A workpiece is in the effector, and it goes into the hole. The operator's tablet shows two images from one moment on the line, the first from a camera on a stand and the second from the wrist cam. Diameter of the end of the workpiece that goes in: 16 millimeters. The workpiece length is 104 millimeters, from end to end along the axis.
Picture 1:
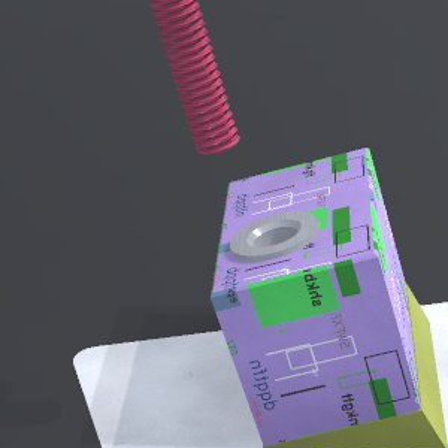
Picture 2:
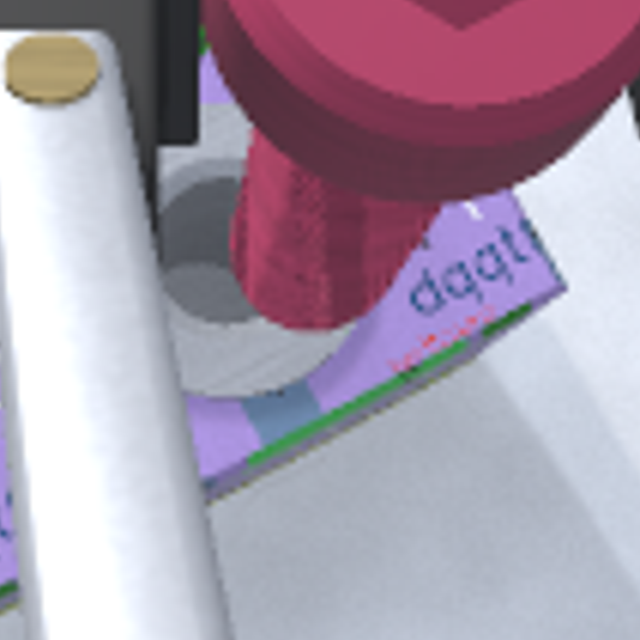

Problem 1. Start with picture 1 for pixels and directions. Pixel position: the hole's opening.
[273, 233]
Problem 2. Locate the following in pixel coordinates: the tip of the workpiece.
[218, 145]
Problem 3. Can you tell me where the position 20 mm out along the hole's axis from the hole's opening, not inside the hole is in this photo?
[257, 183]
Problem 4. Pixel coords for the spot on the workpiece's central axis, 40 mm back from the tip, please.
[184, 34]
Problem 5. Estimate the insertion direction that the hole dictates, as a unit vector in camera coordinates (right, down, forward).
[0.25, 0.83, 0.49]
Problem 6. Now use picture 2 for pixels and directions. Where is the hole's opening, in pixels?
[226, 247]
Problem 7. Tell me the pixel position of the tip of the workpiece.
[312, 252]
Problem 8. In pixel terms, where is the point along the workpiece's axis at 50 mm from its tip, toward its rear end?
[360, 135]
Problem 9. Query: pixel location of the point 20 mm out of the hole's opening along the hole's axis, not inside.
[238, 214]
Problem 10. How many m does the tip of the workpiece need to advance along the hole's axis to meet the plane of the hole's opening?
0.038 m
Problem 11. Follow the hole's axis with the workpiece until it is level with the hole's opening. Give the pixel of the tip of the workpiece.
[278, 309]
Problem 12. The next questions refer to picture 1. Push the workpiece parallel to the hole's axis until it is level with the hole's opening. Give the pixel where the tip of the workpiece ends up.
[250, 241]
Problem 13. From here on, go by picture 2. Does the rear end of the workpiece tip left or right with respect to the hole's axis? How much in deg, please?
left, 2 deg
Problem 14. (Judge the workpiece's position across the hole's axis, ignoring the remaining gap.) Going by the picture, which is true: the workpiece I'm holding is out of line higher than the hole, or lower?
lower
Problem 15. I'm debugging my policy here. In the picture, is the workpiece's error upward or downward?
Downward
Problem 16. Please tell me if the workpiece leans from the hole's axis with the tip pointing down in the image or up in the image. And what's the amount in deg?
0 deg
